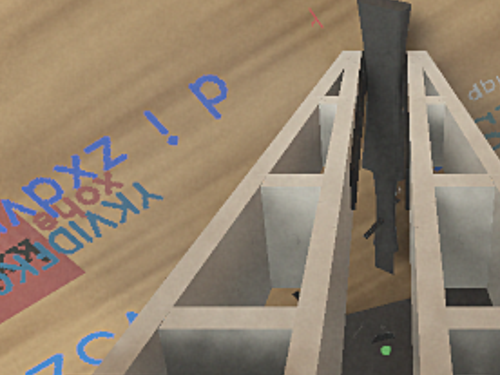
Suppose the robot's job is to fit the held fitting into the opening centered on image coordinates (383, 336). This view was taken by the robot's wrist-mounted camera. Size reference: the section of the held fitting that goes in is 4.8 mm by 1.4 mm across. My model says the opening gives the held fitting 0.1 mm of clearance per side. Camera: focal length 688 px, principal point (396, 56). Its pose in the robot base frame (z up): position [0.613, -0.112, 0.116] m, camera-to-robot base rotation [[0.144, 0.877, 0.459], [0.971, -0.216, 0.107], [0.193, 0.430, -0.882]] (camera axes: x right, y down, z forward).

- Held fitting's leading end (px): (386, 269)
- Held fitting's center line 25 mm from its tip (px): (385, 172)
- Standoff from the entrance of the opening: 10.6 mm
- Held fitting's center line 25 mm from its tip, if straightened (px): (366, 175)
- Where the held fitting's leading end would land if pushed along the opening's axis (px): (393, 304)
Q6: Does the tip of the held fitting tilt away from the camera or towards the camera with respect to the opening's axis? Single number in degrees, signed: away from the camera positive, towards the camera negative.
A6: -0.2
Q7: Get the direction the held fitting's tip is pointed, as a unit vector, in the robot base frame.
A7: [0.99, -0.15, 0.00]
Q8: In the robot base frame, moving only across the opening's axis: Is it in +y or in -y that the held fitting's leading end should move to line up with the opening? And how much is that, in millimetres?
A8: -y, 3.8 mm
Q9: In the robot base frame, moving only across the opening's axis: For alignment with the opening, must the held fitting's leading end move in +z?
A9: Yes
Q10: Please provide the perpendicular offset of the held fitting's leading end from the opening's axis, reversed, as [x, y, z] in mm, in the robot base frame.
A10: [0.0, -3.8, 7.8]
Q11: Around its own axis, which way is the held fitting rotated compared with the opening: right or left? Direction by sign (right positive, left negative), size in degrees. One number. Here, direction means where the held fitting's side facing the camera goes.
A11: -42.9
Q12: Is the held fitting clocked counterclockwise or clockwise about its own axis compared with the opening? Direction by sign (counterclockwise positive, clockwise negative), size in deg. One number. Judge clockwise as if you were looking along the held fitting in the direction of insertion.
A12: -42.9
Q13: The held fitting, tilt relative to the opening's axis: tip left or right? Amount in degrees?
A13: Left, 8.4 degrees
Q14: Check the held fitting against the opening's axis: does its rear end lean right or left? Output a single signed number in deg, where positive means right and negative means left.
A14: 8.4
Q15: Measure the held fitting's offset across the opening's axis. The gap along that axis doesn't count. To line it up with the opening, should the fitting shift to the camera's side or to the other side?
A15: the camera's side
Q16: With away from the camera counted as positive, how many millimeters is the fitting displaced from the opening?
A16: 7.9 mm
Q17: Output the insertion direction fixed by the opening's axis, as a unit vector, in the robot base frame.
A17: [1.00, 0.00, 0.00]
